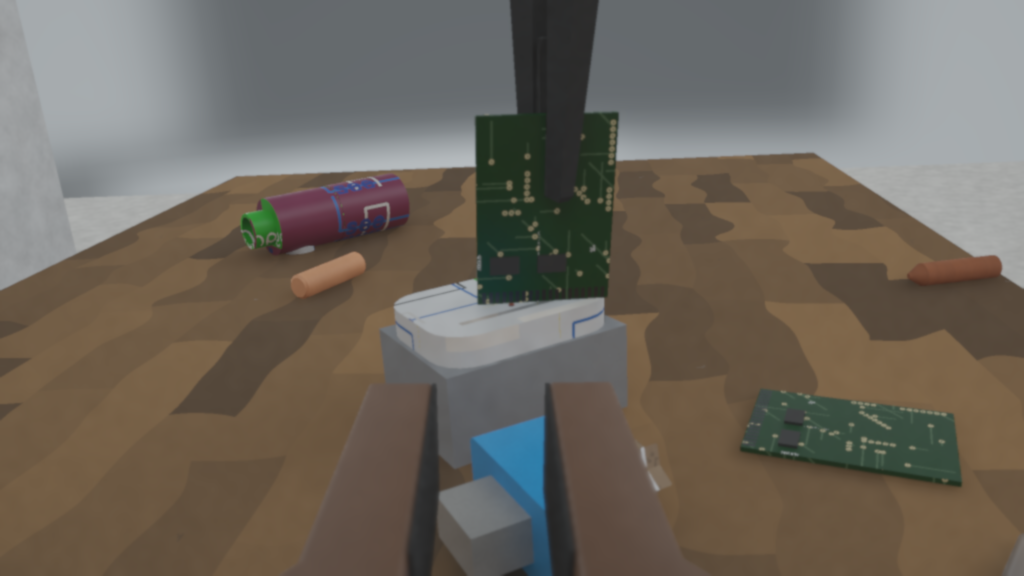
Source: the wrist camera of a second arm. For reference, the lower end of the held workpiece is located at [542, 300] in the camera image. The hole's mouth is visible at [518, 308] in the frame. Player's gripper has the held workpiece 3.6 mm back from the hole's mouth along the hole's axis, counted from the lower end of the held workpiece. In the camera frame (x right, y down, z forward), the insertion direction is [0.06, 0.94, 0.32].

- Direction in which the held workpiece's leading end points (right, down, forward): [-0.01, 0.91, 0.42]
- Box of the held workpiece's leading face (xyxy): [477, 295, 607, 305]
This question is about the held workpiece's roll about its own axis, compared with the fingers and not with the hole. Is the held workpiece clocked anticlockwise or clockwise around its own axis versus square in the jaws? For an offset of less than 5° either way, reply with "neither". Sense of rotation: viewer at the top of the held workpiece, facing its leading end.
Clockwise
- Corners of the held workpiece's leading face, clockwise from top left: [477, 303], [605, 295], [607, 297], [478, 305]
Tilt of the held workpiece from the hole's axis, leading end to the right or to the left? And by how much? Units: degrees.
Left, 4°
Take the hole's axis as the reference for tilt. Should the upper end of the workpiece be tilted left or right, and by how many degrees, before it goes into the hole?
Left, 4 degrees
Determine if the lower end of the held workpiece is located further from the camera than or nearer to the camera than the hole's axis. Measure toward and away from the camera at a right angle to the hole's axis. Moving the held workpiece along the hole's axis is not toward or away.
Nearer
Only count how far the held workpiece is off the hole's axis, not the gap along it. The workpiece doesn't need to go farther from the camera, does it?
Yes, it does.
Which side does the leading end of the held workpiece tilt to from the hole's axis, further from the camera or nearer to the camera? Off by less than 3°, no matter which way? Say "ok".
Further
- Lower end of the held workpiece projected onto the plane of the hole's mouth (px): [543, 311]
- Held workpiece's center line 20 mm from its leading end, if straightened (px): [539, 236]
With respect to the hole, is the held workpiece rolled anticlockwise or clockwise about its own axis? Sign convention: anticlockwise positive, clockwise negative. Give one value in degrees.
-23
